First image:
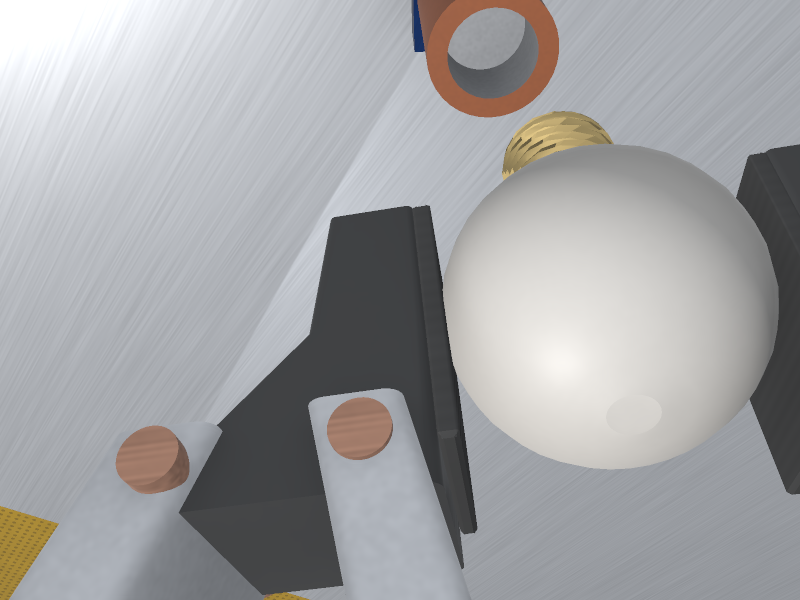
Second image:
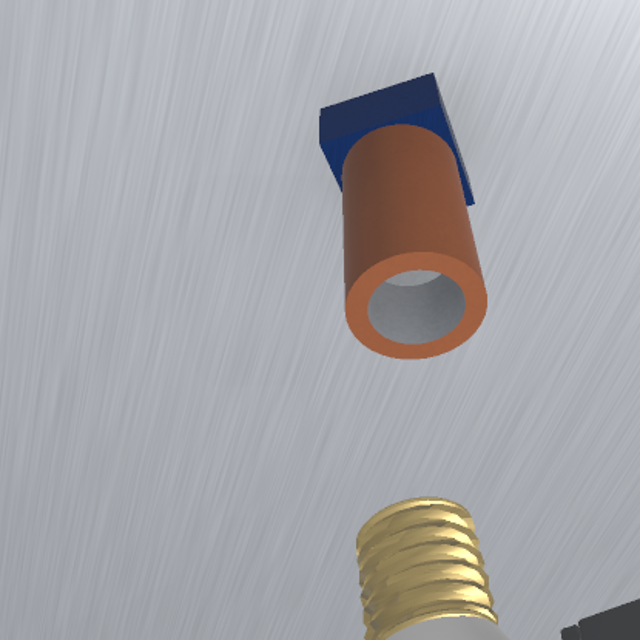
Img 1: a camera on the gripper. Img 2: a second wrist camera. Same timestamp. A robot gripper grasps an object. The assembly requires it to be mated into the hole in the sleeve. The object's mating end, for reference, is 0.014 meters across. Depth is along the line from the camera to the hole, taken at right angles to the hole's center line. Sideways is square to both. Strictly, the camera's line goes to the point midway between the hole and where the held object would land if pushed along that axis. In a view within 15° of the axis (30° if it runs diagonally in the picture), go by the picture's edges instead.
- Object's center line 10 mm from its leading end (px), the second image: (429, 615)
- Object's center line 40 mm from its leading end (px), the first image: (619, 369)
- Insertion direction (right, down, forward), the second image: [-0.13, -0.58, 0.80]
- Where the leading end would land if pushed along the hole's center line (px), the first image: (513, 59)
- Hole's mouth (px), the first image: (492, 54)
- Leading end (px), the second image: (414, 531)
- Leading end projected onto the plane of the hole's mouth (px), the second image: (393, 310)
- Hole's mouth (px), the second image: (417, 308)
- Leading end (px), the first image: (557, 162)
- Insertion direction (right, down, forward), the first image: [-0.02, -0.60, 0.80]
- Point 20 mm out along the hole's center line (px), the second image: (430, 410)
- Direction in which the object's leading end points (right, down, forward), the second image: [-0.21, -0.59, 0.78]
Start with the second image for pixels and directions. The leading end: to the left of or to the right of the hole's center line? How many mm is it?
Left, 3.5 mm
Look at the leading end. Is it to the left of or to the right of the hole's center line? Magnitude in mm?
Left, 3.5 mm
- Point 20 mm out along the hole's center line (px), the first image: (510, 102)
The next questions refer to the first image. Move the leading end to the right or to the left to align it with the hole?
Left
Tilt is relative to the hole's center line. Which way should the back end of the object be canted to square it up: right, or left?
It should be canted right.
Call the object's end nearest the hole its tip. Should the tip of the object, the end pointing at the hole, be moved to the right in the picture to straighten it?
No
